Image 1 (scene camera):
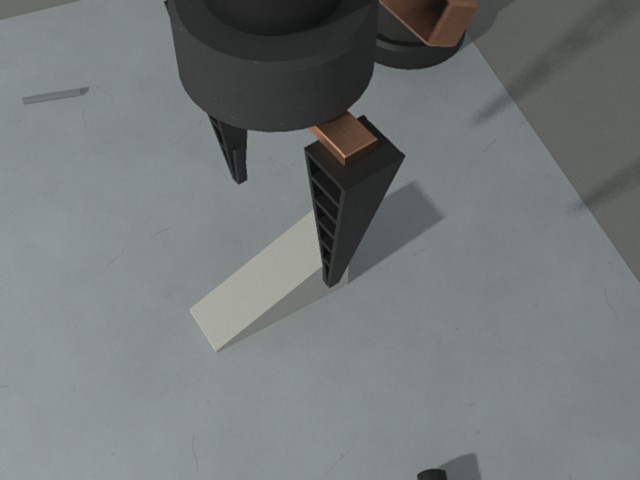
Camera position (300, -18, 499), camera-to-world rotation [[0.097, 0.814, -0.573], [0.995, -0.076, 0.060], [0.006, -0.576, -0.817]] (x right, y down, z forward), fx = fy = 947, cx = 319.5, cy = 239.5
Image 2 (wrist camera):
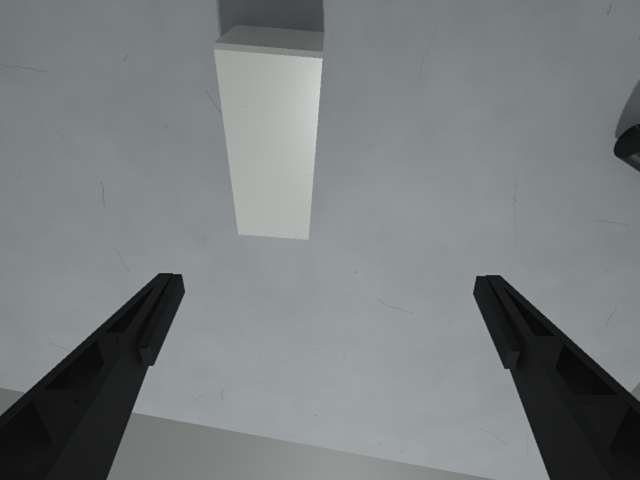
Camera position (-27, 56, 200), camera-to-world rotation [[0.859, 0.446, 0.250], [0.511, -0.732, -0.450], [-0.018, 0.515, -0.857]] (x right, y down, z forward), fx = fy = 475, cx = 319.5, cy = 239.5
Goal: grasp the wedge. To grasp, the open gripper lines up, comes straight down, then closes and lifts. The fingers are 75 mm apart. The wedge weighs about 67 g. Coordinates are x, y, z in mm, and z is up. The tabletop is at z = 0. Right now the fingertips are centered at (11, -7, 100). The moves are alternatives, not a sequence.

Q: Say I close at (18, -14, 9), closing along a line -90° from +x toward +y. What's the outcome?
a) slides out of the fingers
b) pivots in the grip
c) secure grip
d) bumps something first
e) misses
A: a

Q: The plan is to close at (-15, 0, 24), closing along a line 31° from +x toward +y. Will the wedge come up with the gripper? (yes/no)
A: yes

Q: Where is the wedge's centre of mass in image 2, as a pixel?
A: (274, 123)

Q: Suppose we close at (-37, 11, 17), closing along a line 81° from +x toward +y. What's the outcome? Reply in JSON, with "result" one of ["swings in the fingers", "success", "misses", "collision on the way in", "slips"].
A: {"result": "slips"}

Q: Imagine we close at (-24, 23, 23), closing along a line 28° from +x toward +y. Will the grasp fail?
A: No.
